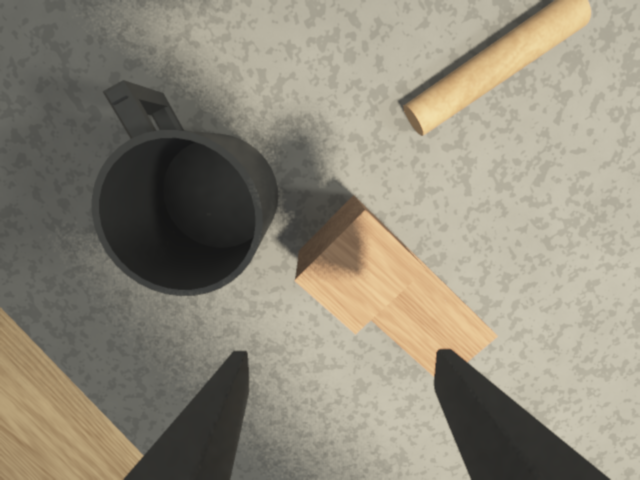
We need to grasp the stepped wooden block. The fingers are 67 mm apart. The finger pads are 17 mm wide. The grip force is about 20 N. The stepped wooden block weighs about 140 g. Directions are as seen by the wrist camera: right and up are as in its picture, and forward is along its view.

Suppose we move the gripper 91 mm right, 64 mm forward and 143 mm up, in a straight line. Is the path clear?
Yes.

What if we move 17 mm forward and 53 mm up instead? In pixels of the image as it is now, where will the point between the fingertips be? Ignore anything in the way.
[339, 223]

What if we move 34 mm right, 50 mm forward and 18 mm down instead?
[405, 369]
